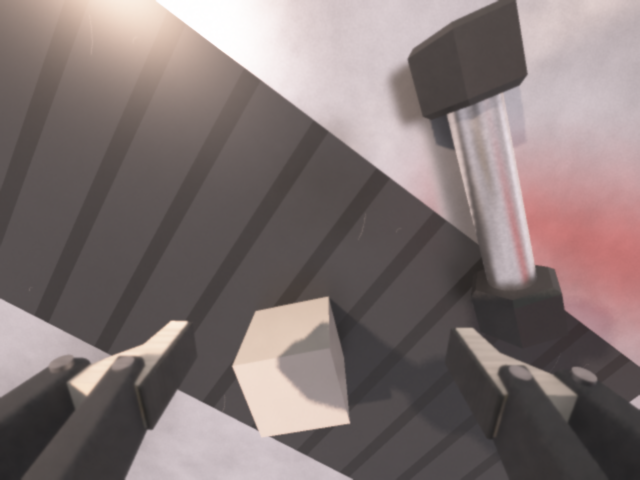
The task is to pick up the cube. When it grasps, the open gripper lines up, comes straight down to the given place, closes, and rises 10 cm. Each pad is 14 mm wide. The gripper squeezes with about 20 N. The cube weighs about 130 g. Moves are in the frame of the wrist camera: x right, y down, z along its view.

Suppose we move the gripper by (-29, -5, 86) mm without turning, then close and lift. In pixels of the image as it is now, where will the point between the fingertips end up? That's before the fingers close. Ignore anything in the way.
(275, 285)

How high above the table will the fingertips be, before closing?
11 mm

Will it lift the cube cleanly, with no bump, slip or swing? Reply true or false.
false
